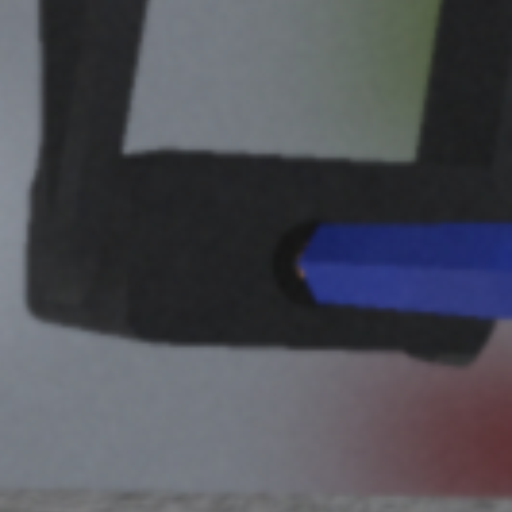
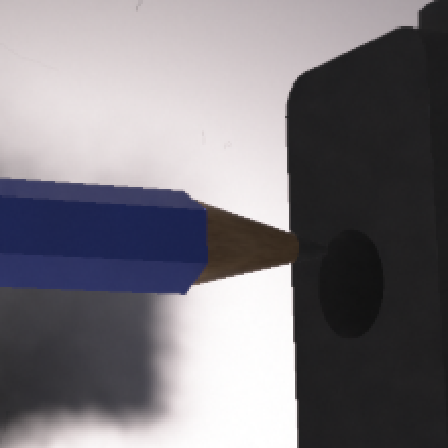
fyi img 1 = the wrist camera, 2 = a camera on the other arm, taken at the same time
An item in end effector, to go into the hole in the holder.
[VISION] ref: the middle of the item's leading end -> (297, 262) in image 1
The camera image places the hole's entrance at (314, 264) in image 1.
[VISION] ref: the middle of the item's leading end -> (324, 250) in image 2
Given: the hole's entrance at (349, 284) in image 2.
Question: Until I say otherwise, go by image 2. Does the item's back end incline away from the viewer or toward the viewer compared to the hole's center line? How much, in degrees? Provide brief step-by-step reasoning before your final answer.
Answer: If it were straight, the item would be seen about 57° from end-on
It's seen about 57° from end-on
Its back end leans 57 - 57 = 0°
=> 0°

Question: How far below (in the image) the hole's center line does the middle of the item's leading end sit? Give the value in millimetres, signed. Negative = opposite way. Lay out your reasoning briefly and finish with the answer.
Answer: Leading end at (324, 250), hole at (349, 284)
Gap along the axis ≈ 2.3 mm
Pushed straight in, it lands at (349, 251)
Its miss has a component of 32.3 px toward the top of the picture
Scale that way ≈ 12.35 px/mm
Offset = 32.3 / 12.35 = 2.6 mm
=> -2.6
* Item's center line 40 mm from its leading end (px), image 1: (453, 269)
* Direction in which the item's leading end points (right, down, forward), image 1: [-0.25, 0.05, 0.97]
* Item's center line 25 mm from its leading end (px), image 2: (32, 233)
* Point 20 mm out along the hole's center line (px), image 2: (121, 273)
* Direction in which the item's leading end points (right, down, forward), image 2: [0.96, 0.06, 0.28]
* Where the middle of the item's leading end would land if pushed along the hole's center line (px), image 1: (290, 261)
